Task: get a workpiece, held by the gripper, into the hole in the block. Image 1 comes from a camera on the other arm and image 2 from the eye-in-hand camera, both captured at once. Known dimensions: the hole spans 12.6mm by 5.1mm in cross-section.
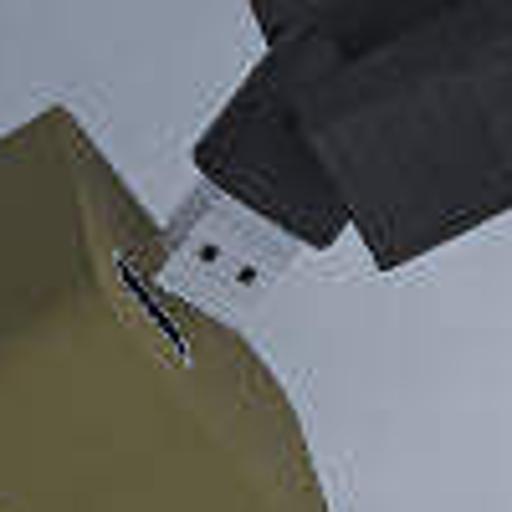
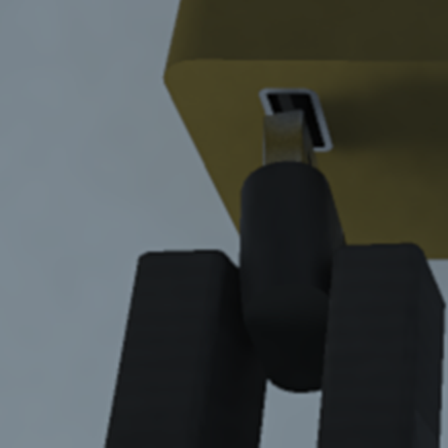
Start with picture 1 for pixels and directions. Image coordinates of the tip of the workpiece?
(186, 298)
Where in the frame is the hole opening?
(152, 309)
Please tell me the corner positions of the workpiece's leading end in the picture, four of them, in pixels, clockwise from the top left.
(134, 262), (221, 312), (236, 333), (149, 283)
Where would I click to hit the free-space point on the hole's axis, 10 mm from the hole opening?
(236, 258)
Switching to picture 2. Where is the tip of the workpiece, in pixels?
(294, 149)
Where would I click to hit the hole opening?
(297, 121)
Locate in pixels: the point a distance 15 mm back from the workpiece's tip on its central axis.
(296, 237)
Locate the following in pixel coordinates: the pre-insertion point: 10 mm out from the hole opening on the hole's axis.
(287, 194)
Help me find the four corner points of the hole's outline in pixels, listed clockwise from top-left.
(265, 92), (310, 92), (326, 147), (285, 147)
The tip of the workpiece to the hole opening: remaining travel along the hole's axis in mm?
3.5 mm
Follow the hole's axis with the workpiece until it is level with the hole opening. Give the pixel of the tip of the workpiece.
(297, 125)
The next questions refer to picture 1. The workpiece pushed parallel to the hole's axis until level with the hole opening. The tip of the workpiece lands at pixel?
(157, 315)
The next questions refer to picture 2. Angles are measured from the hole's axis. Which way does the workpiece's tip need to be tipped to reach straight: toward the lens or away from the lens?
Toward the lens, by 20°.
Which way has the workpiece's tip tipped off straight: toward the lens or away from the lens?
Away from the lens, by 20°.
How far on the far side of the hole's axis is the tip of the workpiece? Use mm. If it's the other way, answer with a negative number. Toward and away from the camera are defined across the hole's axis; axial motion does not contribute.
0.9
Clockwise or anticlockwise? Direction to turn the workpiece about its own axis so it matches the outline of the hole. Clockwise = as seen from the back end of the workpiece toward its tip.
clockwise
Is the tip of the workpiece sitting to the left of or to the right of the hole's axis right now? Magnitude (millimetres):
right, 0.1 mm
